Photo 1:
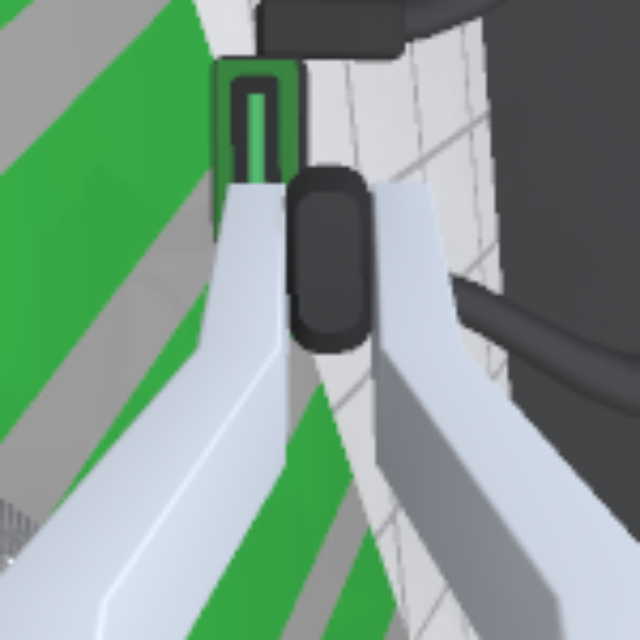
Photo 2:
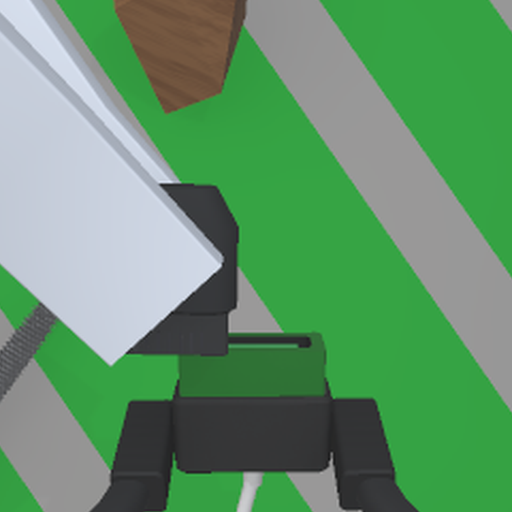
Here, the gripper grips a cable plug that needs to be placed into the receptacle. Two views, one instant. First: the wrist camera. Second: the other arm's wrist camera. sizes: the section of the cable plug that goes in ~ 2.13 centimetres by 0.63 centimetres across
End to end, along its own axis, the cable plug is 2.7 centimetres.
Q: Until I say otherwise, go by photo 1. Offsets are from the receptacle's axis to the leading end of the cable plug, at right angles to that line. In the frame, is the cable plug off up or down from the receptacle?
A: down

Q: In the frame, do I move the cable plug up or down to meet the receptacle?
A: up

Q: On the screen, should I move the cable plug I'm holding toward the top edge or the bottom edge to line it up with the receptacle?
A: top

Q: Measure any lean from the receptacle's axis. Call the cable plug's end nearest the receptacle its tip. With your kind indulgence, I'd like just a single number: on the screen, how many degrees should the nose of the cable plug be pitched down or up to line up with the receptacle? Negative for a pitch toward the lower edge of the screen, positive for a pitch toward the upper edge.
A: +2°

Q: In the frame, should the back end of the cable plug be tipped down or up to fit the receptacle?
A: down

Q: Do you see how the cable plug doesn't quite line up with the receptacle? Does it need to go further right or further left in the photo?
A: It needs to go further left.

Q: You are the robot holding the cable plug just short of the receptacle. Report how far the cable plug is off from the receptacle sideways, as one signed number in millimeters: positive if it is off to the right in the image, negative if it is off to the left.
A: +10.8 mm
